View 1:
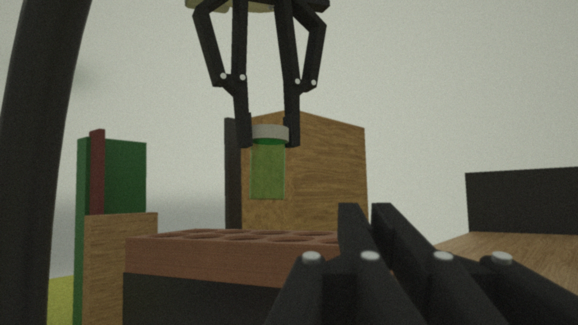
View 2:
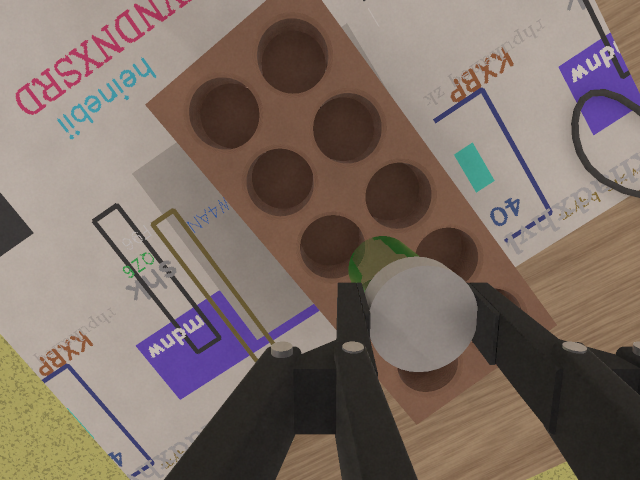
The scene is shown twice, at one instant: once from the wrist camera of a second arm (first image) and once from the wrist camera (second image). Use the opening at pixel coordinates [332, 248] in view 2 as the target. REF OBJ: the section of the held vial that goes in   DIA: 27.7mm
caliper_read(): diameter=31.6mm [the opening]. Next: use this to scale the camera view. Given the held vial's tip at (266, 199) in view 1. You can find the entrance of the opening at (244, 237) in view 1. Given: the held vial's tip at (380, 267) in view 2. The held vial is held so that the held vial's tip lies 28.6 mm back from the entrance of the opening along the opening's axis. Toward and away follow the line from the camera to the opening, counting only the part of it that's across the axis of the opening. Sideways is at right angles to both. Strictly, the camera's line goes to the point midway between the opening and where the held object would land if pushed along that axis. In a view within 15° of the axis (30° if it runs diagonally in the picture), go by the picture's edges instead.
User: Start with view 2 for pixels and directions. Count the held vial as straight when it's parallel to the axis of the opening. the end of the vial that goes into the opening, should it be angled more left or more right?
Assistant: right

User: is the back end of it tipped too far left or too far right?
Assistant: right

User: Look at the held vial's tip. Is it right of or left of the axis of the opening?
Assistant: Right

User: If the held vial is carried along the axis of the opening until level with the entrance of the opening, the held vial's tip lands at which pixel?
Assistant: (370, 251)

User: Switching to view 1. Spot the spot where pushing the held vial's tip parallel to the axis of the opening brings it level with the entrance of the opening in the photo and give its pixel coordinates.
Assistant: (267, 236)

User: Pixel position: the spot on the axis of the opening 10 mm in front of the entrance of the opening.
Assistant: (244, 224)

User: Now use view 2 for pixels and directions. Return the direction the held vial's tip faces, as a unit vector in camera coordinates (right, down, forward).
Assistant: [-0.09, -0.19, 0.98]

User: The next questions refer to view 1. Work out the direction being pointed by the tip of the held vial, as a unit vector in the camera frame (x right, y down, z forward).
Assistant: [-0.02, 0.99, -0.12]

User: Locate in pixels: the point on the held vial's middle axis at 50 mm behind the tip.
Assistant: (268, 137)

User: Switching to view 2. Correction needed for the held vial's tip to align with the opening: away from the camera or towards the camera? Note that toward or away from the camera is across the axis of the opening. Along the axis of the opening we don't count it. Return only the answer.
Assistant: Towards

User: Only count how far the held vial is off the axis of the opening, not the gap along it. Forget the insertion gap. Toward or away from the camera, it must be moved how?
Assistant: Toward the camera

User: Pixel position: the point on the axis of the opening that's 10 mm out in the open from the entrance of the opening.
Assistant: (334, 253)

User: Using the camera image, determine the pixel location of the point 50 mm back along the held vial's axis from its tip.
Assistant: (415, 310)

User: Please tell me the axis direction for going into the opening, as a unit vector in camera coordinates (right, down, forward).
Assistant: [-0.04, -0.20, 0.98]
